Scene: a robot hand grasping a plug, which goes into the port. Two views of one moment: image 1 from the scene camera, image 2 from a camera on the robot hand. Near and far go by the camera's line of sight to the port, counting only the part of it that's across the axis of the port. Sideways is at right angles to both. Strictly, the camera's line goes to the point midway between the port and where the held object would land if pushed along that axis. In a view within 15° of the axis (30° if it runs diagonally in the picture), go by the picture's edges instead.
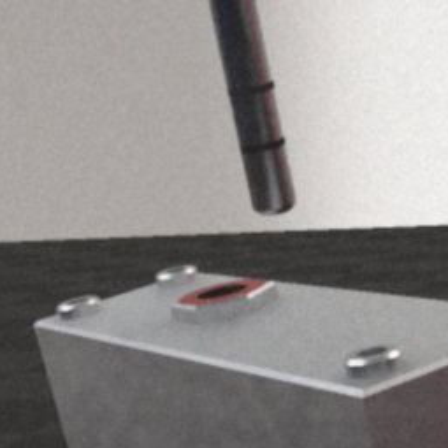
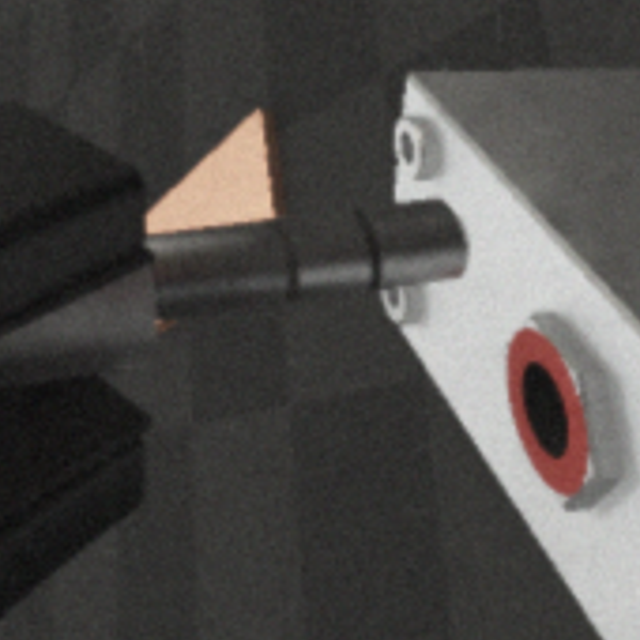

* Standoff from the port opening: 7.5 mm
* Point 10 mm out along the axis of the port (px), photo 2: (437, 415)
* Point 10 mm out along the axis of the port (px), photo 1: (204, 218)
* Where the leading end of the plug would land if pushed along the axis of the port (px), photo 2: (533, 233)
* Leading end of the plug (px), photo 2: (455, 236)
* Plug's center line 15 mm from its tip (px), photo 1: (253, 102)
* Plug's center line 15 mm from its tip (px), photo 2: (298, 257)

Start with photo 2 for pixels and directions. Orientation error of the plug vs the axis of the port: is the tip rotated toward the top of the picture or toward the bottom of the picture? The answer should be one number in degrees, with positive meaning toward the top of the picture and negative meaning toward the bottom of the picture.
5

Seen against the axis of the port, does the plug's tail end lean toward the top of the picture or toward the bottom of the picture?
Down

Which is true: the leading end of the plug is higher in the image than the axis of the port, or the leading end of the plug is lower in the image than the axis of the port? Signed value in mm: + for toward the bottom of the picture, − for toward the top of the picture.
-13.0

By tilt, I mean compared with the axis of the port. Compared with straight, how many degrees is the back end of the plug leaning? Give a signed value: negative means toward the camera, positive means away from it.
-2°
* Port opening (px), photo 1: (221, 292)
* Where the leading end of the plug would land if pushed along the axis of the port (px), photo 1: (287, 263)
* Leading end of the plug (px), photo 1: (276, 211)
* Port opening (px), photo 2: (545, 409)
